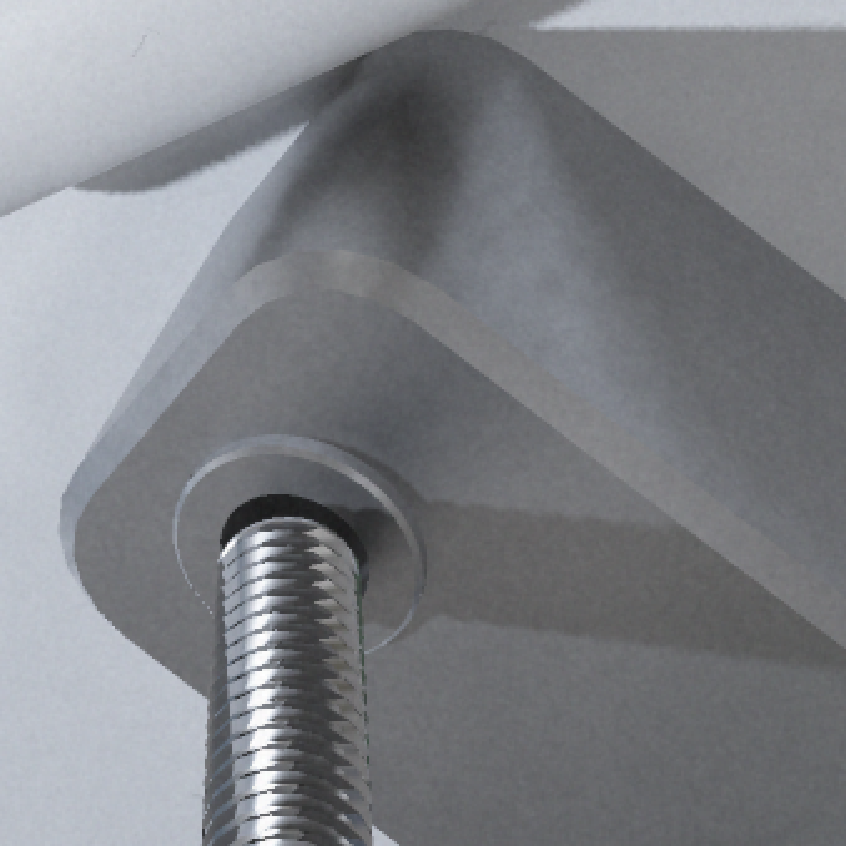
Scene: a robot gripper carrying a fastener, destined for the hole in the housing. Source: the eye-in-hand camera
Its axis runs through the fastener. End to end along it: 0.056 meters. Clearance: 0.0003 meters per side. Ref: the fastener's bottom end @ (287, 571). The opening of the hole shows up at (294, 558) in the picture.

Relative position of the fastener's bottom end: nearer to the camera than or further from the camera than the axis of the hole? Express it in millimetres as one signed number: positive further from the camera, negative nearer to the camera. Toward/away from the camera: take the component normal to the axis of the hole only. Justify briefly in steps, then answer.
Tip at (287, 571), hole at (294, 558)
Gap along the axis ≈ 1.4 mm
Pushed straight in, it lands at (292, 558)
Its miss has a component of 0.4 px further from the camera
Scale that way ≈ 11.25 px/mm
Offset = 0.4 / 11.25 = 0.0 mm
Answer: 0.0
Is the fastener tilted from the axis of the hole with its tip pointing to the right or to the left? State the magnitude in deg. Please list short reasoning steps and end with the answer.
Tip at (287, 571)
20 mm back along its center line: (287, 806)
If it were straight, that would be at (194, 795)
The difference has a component of 90.2 px to the right
At about 17.37 px/mm, that's 90.2 / 17.37 = 5.2 mm
Its rear end leans asin(5.2 / 20) = 15° that way, so its tip points to the left
Answer: 15° left
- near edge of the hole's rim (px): (317, 502)
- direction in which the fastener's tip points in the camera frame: [0.00, -0.38, 0.93]
